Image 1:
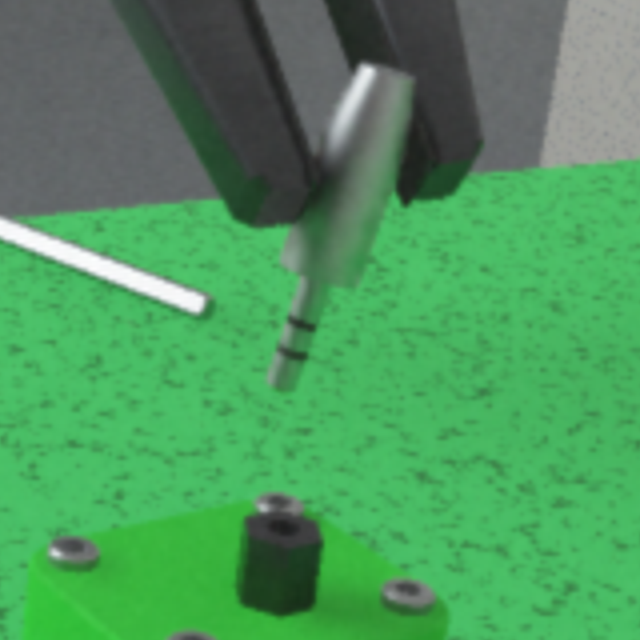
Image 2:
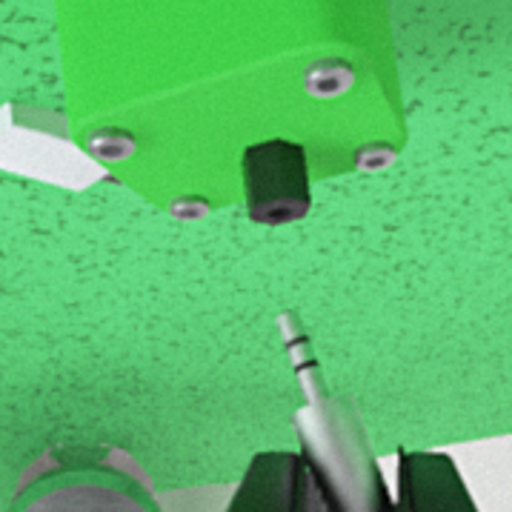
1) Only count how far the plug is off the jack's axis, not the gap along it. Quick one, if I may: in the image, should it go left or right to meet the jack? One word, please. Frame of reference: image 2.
right

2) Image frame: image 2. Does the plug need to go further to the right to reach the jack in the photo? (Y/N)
Y

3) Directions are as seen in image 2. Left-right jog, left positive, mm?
-1.2 mm

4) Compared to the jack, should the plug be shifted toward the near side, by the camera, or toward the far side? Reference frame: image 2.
Toward the far side, 3.2 mm.

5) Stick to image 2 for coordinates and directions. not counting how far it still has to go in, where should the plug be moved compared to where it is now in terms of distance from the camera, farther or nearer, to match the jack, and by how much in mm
farther, 3.2 mm

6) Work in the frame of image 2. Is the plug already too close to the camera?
Yes

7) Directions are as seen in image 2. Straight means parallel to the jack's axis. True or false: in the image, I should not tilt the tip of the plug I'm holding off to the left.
True

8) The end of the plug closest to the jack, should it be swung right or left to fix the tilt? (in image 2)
It should be swung right.

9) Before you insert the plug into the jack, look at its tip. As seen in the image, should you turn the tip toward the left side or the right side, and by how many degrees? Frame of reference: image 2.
The right side, 12 degrees
